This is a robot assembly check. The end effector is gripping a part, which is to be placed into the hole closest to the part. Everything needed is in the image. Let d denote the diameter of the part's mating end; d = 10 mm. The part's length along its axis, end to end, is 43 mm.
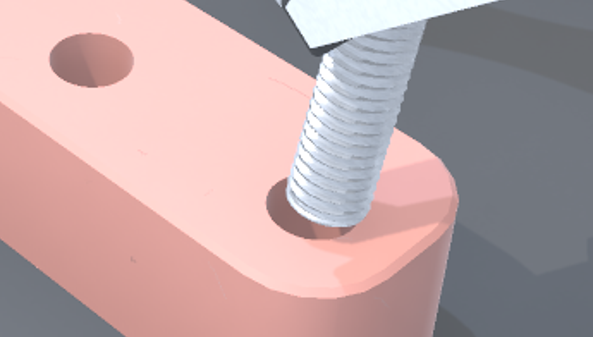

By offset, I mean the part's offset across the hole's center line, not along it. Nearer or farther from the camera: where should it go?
farther
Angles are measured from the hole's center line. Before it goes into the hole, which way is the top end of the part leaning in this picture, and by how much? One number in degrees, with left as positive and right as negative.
-6.8°
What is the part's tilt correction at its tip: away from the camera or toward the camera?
The tip needs 6.8° away from the camera.
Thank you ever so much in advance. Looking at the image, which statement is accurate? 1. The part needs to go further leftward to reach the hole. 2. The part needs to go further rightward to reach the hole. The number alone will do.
1
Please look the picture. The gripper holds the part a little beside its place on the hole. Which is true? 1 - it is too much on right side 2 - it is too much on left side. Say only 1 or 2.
1
